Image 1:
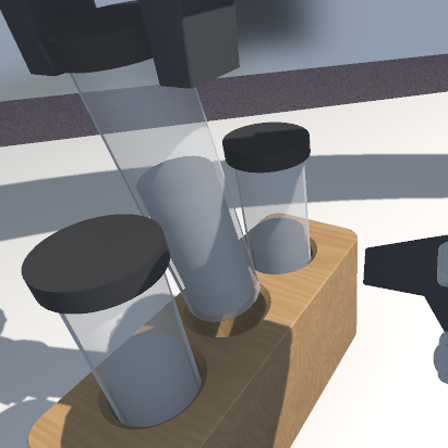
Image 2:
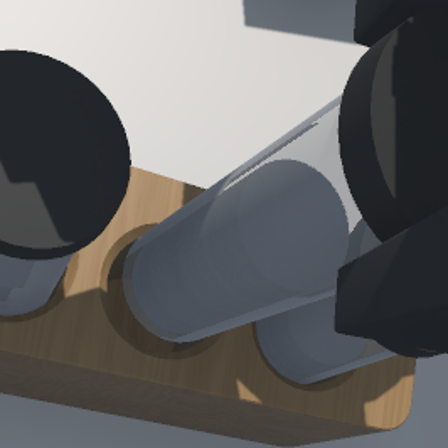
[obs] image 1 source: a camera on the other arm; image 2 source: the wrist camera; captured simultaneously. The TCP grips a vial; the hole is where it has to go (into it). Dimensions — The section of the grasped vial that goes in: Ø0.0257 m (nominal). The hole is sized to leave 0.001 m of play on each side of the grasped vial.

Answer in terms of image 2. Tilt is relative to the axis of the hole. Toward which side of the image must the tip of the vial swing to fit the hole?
Right

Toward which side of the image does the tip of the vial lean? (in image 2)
Left

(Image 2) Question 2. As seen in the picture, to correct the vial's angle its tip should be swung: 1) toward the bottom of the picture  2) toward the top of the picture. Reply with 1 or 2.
1

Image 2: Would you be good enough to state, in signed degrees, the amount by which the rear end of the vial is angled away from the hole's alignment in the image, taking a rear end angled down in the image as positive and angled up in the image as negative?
+3°

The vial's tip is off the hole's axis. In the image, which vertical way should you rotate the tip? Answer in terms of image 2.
Down
